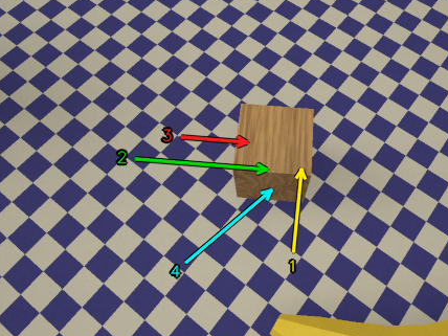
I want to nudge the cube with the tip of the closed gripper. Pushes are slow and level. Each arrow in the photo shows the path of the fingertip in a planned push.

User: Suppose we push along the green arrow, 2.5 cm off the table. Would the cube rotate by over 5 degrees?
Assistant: Yes
